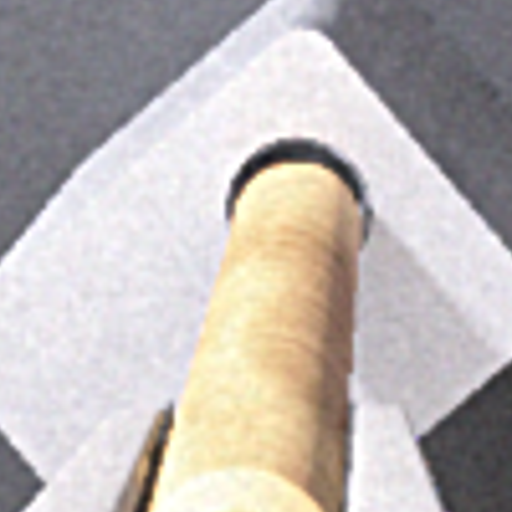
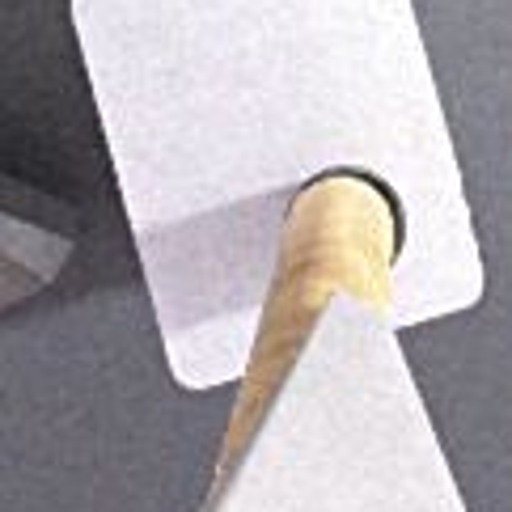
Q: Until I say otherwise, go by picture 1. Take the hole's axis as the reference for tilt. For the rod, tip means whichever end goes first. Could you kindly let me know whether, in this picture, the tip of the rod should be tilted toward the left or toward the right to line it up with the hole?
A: The tip should be tilted toward the right.
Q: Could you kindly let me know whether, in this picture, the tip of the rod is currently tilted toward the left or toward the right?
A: The tip is tilted toward the left.
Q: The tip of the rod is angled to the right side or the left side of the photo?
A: It is angled to the left side.
